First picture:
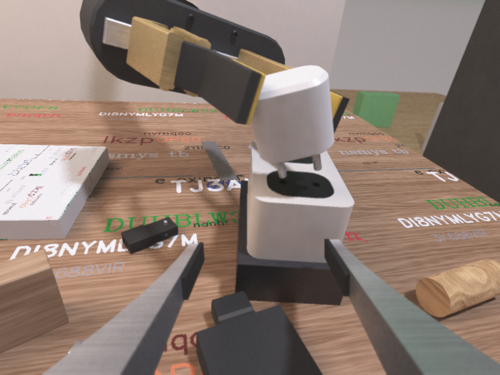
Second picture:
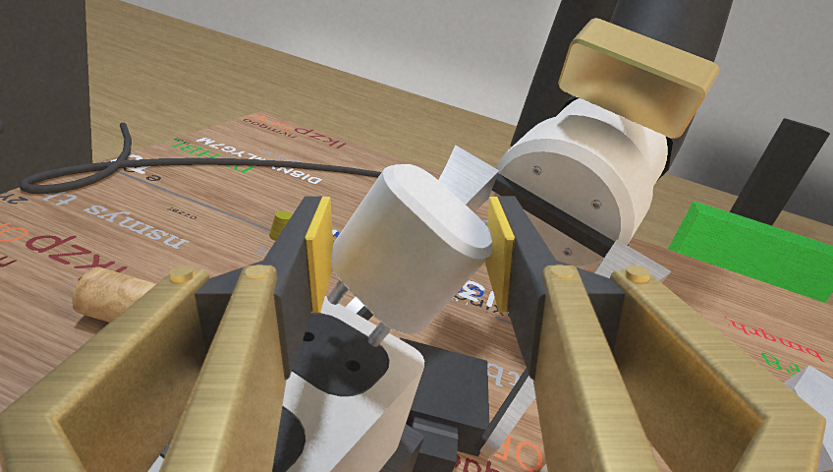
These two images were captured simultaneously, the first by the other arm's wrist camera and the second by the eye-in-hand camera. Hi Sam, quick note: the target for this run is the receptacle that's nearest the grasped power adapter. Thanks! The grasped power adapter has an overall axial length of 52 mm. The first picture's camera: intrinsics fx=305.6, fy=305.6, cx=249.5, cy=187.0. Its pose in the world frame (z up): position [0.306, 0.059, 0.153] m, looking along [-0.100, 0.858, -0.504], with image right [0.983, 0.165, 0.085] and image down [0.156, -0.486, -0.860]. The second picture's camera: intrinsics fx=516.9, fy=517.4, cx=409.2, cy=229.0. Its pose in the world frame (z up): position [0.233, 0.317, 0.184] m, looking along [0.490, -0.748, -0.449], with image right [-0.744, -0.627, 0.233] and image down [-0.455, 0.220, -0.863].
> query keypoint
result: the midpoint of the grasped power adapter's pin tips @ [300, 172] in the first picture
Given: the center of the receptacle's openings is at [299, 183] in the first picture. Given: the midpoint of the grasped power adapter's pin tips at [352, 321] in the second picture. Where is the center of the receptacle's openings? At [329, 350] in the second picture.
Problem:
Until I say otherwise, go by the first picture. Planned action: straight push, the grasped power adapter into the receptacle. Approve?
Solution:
Not yet. Tilt the grasped power adapter's top 17° to the right and 11° further from the camera, pivoting on its lower end. Shift the grasped power adapter 0.6 mm to the right and 6.7 mm further from the camera. Then push it straight in.

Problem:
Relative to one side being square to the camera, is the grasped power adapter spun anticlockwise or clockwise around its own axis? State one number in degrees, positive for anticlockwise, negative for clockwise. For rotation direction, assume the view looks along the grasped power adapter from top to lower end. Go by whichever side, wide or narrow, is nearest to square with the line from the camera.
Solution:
2

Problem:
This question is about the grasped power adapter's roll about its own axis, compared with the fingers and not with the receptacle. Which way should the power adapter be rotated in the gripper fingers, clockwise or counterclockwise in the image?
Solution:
Counterclockwise
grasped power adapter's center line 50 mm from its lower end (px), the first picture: [284, 82]
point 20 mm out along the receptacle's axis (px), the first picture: [305, 151]
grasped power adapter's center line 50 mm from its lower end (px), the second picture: [440, 208]
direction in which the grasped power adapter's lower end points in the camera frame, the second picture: [-0.54, 0.71, 0.45]
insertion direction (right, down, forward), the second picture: [-0.23, 0.86, 0.45]
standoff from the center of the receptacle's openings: 10.0 mm
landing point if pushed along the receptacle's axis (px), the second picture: [346, 344]
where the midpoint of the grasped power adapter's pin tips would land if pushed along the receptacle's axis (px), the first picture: [297, 188]

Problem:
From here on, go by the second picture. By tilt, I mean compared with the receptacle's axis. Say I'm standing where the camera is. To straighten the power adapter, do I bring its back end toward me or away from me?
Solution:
Away

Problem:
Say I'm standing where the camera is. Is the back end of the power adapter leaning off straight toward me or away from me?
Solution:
Toward
